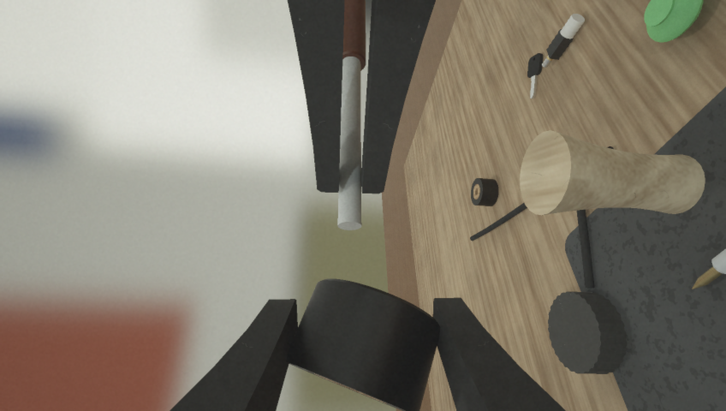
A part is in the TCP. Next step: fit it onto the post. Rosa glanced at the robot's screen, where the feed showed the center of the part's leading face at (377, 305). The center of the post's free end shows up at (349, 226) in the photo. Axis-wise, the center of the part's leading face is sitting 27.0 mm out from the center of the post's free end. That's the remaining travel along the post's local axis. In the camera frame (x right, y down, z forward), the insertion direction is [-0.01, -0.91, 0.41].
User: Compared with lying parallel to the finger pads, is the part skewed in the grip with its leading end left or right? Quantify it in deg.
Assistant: Right, 21 degrees
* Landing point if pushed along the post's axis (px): (375, 211)
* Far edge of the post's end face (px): (350, 230)
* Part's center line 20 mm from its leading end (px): (350, 385)
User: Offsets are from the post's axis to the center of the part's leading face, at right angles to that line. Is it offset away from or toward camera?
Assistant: Toward
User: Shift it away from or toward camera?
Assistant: Away
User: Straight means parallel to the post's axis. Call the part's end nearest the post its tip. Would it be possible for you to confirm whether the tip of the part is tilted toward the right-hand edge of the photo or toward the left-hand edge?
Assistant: It is tilted toward the right-hand edge.
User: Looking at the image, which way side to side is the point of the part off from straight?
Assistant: Right
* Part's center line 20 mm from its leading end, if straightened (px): (379, 390)
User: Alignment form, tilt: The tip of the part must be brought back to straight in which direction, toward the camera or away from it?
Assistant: The tip must be brought back 3° toward the camera.
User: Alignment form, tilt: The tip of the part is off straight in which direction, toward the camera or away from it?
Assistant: The tip is off straight by 3° away from the camera.
